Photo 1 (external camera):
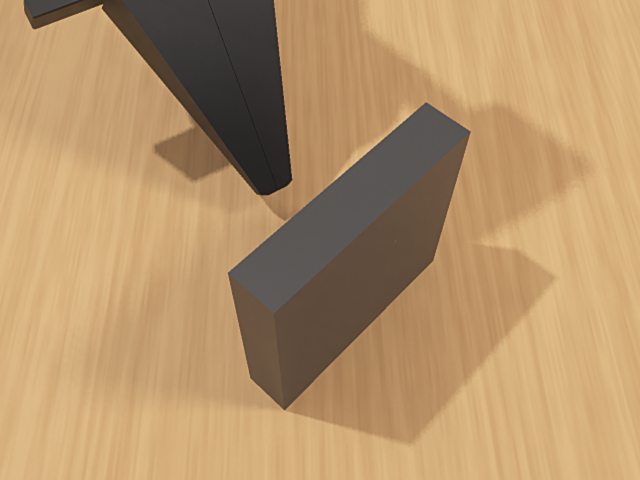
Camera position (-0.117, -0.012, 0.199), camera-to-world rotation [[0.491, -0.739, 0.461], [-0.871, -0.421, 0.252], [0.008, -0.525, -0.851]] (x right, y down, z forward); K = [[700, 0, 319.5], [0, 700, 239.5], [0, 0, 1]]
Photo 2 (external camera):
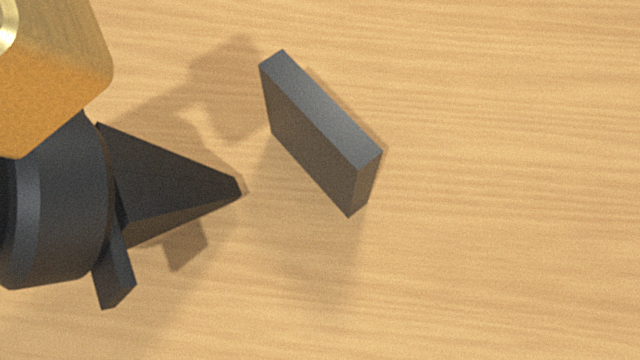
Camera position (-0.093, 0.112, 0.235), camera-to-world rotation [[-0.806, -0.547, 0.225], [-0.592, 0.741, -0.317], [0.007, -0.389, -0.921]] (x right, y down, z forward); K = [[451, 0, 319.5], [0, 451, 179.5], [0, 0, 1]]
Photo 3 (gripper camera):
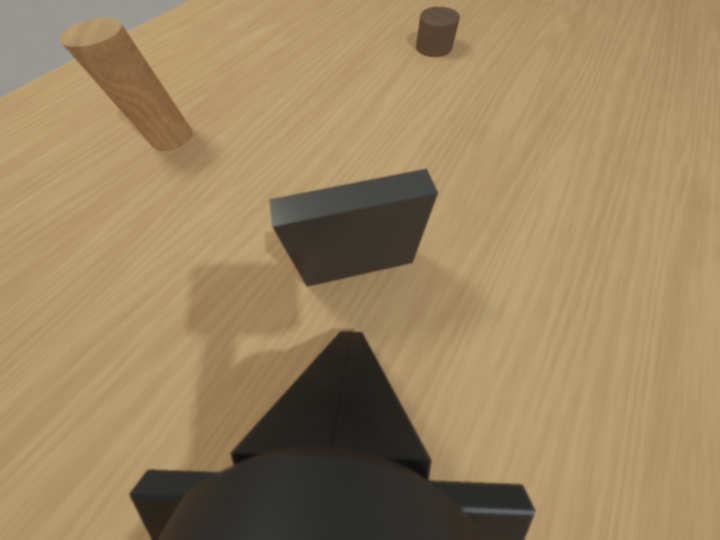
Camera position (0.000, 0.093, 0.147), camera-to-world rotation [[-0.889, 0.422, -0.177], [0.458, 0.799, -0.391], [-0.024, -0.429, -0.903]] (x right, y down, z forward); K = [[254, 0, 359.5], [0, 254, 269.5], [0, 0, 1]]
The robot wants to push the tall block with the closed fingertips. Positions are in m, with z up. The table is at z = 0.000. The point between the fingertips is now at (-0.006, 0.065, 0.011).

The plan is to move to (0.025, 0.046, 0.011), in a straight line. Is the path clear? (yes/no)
yes

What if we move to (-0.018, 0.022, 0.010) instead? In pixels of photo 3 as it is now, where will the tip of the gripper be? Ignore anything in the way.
(336, 260)

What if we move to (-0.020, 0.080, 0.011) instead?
(388, 347)
